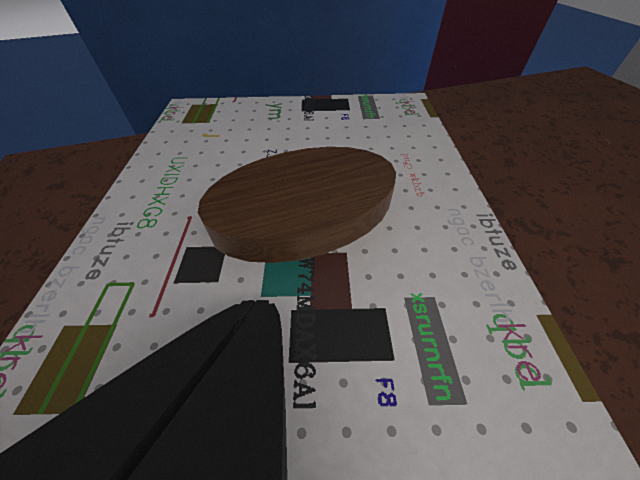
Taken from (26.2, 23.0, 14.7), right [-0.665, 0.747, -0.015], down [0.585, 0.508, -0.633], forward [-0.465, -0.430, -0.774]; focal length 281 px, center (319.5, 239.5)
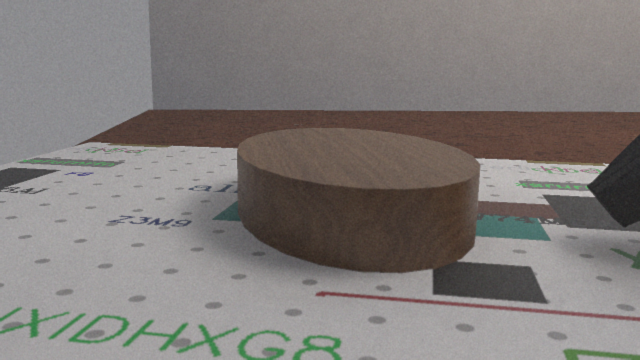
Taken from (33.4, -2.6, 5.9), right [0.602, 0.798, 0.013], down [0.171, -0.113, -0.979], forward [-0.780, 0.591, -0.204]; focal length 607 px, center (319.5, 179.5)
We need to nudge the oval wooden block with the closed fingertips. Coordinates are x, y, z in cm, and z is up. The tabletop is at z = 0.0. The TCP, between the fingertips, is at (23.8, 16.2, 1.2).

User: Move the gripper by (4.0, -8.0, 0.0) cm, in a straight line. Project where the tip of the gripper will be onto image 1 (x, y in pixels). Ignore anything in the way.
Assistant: (110, 275)

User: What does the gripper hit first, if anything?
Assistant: Nothing

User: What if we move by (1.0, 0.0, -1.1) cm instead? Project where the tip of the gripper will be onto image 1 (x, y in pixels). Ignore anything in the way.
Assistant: (245, 335)

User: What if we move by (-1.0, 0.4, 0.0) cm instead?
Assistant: (274, 304)
